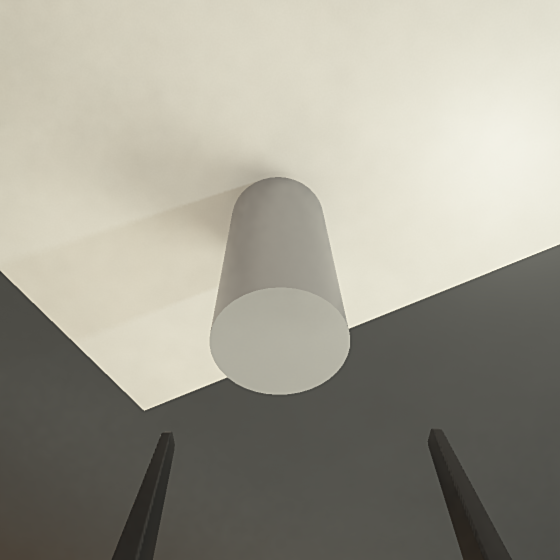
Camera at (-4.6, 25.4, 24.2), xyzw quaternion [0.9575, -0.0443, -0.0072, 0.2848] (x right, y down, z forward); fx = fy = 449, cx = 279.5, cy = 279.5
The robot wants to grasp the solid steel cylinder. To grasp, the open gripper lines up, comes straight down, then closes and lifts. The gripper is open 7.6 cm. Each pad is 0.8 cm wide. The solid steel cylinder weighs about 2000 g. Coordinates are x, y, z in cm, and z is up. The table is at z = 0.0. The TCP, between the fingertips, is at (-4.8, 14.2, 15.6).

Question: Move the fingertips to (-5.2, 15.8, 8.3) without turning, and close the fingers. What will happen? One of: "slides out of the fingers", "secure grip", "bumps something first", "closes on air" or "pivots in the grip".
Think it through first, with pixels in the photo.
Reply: Open fingertips: (190, 267) and (373, 265)
Their height above the table: 8.3 cm
Way in: clear.
The fingers overlap it by 2.7 cm from their tips.
They meet a corner or a slope.
That's too steep for friction to hold.
Answer: slides out of the fingers
